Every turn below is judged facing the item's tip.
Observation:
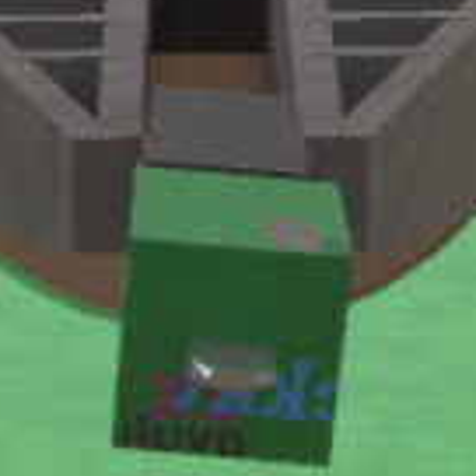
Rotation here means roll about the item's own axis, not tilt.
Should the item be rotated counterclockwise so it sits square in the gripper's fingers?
yes
